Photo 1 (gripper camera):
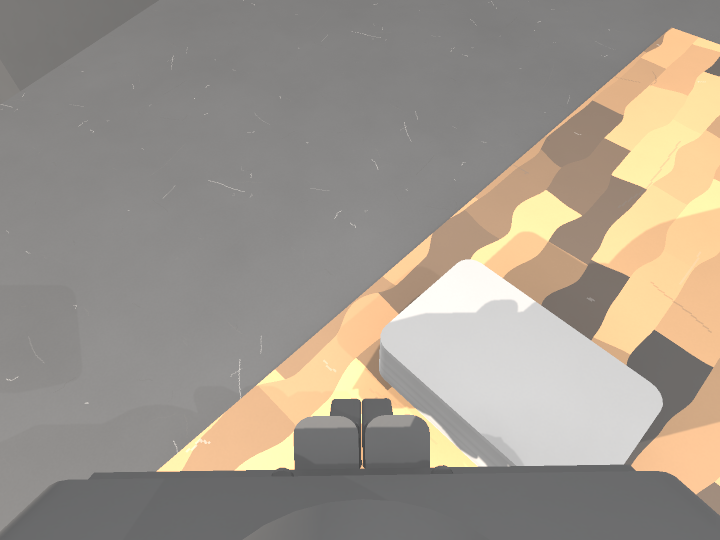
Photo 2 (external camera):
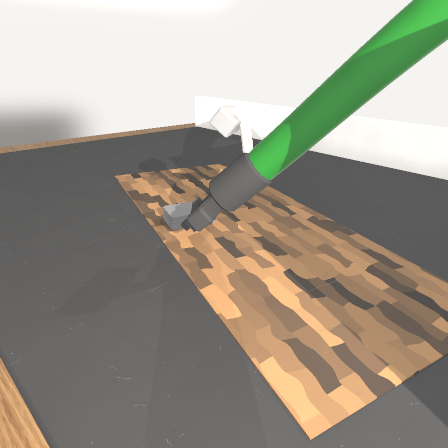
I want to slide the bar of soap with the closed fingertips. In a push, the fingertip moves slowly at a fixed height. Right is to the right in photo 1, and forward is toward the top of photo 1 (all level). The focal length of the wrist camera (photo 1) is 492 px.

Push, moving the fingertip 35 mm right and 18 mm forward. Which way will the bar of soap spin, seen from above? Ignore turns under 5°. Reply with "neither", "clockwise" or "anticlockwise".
clockwise

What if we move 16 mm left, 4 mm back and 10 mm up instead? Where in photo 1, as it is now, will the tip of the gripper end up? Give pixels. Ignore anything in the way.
(307, 421)

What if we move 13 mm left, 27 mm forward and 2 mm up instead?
(324, 339)

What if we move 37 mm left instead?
(244, 419)

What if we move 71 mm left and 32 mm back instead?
(105, 533)
